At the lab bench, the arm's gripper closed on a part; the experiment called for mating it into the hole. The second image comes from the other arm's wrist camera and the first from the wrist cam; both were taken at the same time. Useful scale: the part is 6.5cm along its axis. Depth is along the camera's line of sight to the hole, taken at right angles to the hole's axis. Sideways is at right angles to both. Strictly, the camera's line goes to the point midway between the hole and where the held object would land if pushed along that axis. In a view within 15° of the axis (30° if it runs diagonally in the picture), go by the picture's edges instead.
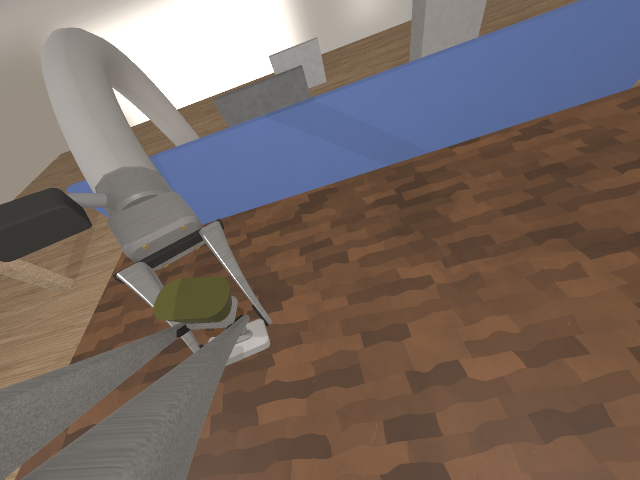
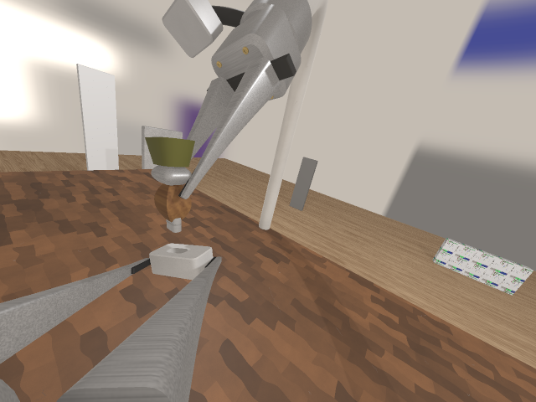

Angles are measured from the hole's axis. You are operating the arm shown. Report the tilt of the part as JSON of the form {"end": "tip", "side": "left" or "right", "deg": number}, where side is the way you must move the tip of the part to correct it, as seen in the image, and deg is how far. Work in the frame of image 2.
{"end": "tip", "side": "right", "deg": 5}

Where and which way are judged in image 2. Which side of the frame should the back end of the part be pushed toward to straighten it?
Left

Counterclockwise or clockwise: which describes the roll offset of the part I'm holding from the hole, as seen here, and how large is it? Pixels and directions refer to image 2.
Clockwise, 22°.

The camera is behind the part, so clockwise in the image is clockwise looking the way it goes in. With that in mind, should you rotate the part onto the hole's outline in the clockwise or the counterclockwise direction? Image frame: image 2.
Rotate it in the counterclockwise direction.

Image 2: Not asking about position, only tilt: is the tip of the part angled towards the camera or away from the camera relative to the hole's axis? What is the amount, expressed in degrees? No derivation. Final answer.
7° away

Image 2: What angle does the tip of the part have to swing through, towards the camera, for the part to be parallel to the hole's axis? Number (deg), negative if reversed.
7
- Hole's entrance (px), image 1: x=241, y=337
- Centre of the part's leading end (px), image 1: x=237, y=330
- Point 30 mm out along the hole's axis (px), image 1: x=233, y=324
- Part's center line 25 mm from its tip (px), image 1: x=223, y=320
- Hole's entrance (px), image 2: x=177, y=250
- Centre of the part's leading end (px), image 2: x=174, y=229
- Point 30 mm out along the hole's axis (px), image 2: x=171, y=212
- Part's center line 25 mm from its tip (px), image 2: x=172, y=197
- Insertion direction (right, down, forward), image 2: [0.06, 0.98, 0.16]
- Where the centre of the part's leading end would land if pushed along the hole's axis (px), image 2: x=177, y=250
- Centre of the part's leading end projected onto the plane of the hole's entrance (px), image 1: x=241, y=337

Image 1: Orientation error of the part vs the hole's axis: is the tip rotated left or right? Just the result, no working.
Right

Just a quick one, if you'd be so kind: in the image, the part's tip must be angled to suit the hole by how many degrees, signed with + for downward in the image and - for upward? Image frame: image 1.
+3°
